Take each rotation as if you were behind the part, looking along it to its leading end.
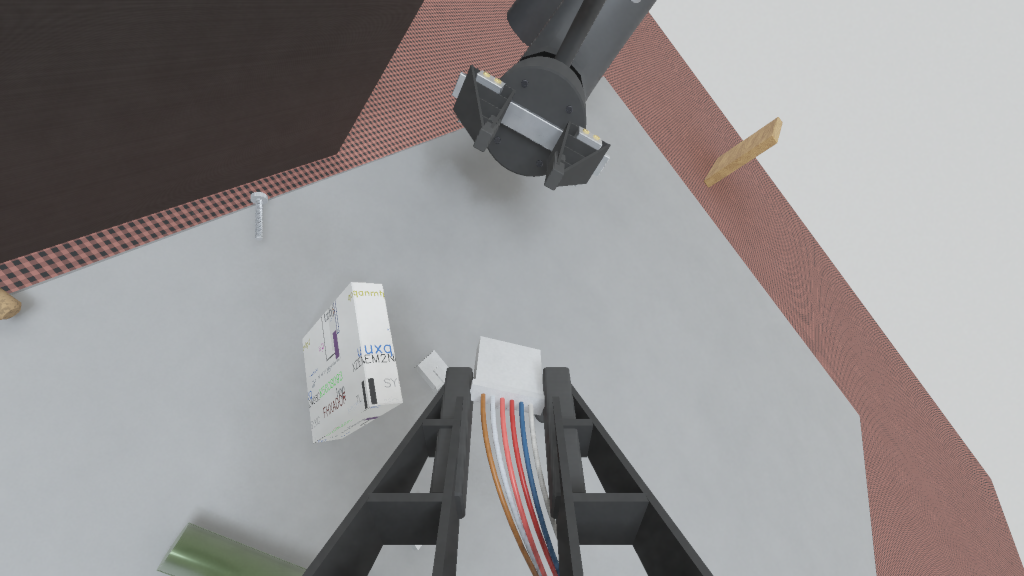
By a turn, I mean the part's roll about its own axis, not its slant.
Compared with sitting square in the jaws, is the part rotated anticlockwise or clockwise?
Clockwise
